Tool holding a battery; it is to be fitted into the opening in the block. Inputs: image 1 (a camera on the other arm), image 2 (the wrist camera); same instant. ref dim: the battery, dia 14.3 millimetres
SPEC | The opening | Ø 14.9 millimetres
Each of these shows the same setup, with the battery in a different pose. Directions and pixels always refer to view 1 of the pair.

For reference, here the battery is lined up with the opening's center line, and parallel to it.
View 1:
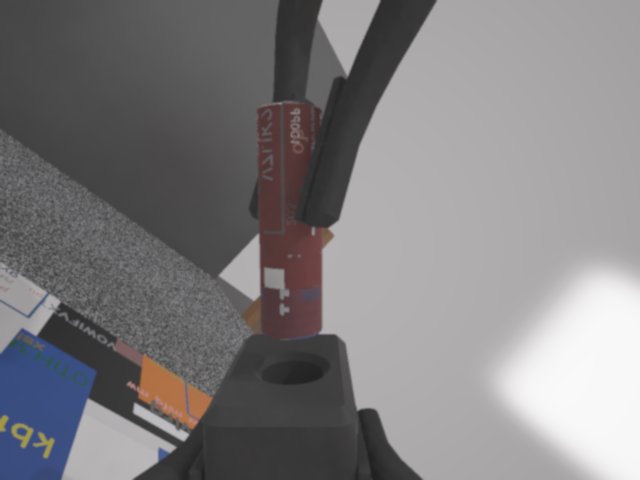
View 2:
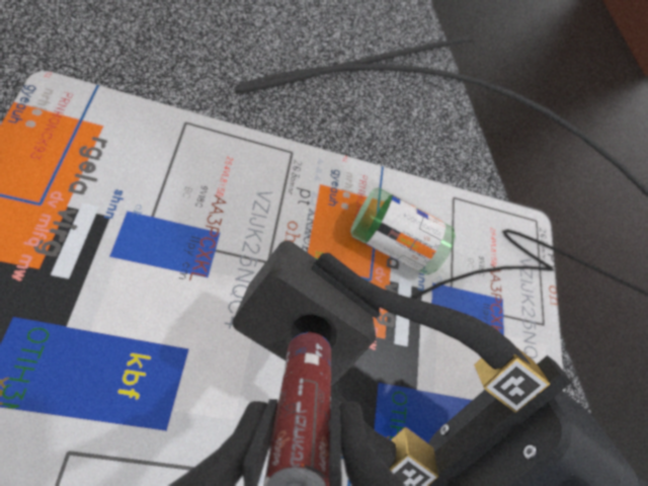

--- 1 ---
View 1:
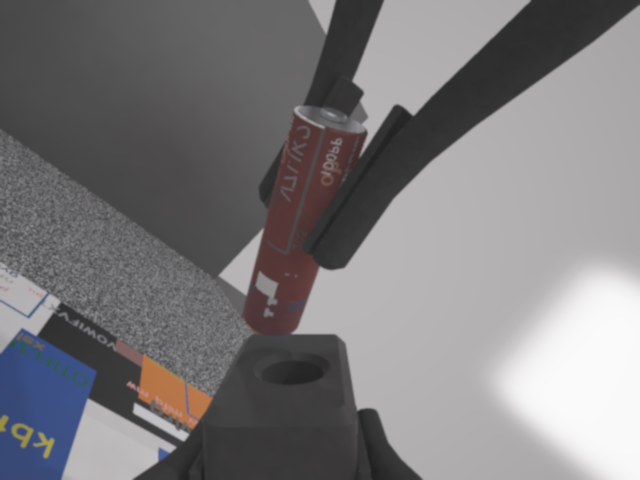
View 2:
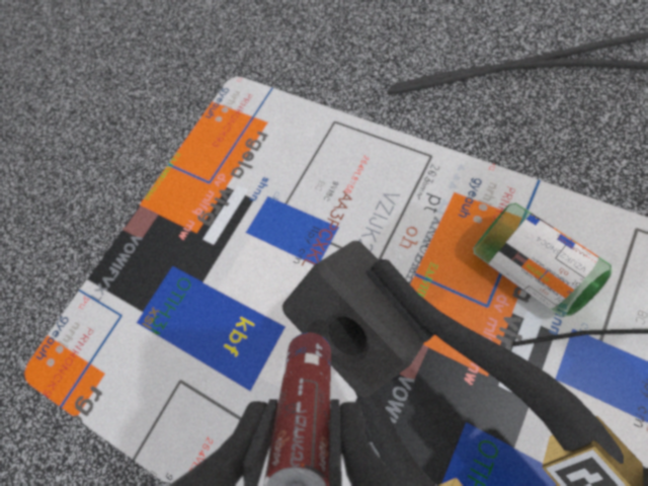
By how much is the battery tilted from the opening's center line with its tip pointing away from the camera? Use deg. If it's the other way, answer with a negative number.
26
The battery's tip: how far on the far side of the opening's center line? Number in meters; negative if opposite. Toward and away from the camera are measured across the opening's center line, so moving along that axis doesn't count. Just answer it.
0.006
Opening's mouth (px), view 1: [292, 366]
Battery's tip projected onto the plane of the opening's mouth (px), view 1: [272, 357]
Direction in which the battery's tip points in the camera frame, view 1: [-0.29, 0.82, 0.50]
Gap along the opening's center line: 0.011 m

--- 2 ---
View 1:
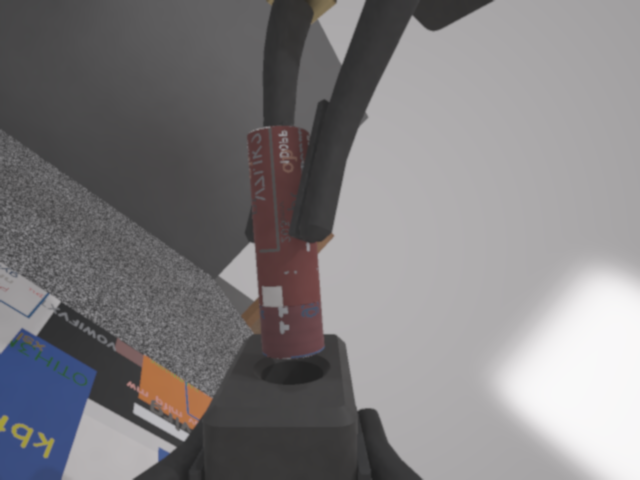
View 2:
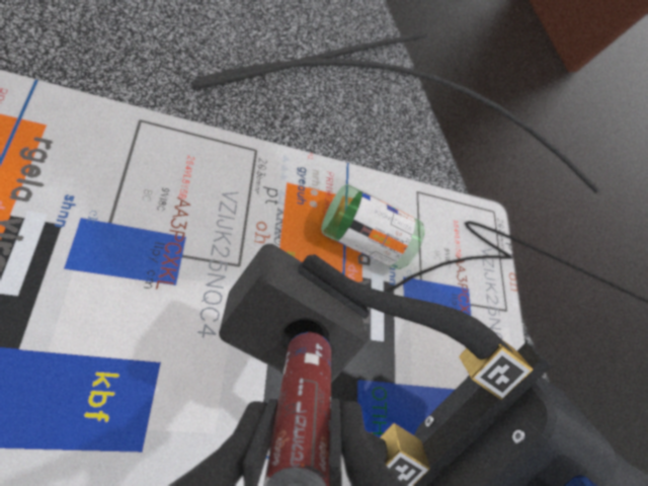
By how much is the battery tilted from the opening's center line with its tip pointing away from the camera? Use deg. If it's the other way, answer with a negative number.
-7
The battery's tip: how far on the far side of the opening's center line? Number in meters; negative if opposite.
-0.002
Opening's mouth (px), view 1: [292, 366]
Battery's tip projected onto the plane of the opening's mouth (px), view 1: [293, 370]
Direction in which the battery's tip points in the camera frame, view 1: [0.07, 1.00, 0.02]
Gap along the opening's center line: 0.005 m

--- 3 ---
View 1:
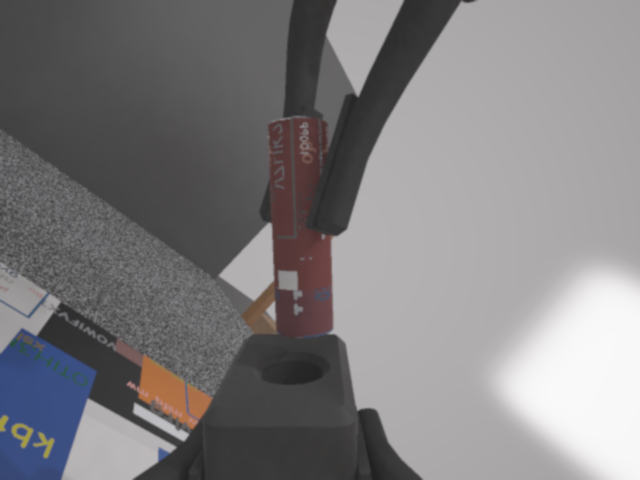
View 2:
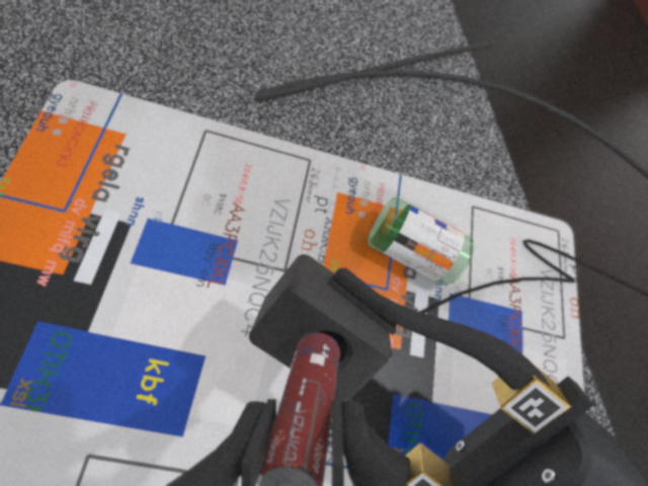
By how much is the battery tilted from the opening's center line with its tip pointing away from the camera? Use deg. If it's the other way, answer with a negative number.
-2
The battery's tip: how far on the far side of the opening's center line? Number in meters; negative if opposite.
0.005
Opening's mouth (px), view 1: [292, 366]
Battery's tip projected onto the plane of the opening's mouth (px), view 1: [305, 357]
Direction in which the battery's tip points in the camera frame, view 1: [0.03, 1.00, 0.09]
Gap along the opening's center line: 0.007 m
